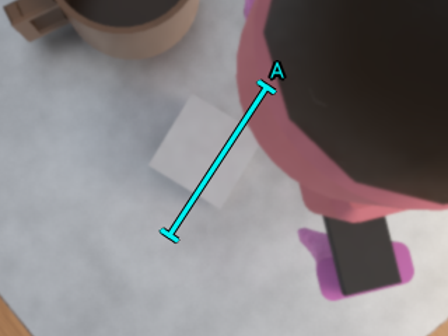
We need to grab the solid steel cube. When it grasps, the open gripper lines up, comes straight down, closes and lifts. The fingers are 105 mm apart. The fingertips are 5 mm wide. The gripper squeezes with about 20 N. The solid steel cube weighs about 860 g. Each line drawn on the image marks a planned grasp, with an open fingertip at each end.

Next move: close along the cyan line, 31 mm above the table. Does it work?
Yes
